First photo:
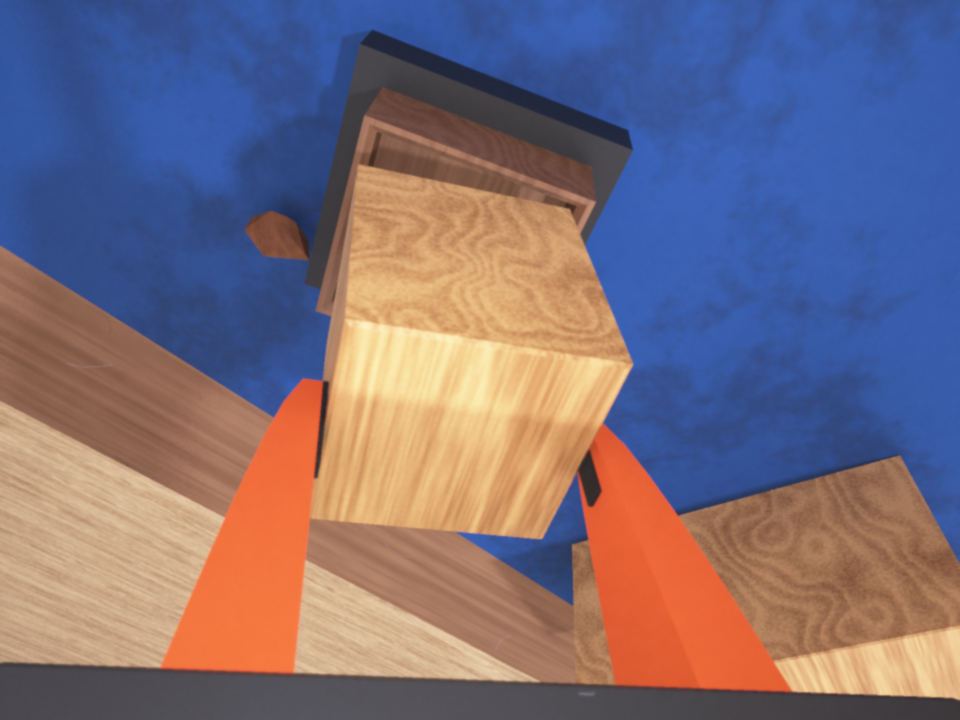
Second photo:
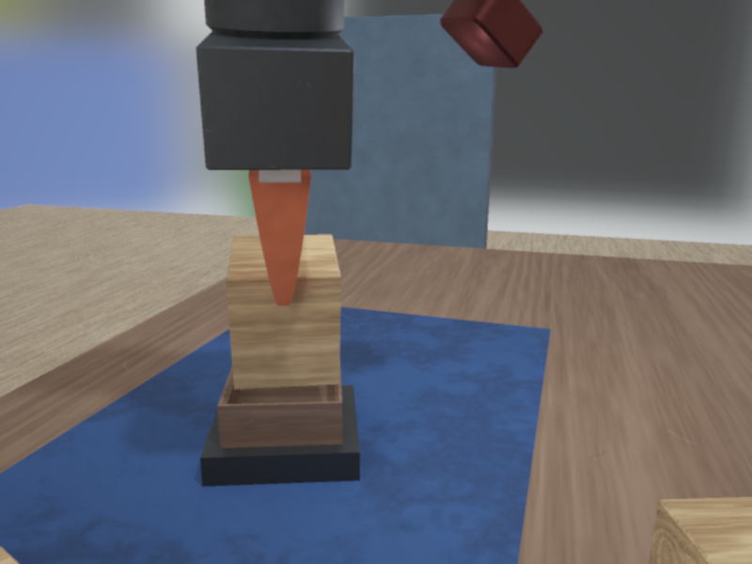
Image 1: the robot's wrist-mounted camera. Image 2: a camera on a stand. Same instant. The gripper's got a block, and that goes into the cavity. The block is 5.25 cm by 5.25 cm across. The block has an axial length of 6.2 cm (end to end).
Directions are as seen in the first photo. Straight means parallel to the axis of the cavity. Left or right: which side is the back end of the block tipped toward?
Right
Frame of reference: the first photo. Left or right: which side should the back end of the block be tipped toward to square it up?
Left
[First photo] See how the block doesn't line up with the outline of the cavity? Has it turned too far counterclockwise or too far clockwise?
counterclockwise
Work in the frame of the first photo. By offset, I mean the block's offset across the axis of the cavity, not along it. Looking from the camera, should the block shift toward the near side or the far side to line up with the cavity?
Far side
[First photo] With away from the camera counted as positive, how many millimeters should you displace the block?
1.5 mm
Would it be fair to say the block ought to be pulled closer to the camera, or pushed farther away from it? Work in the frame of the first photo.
pushed
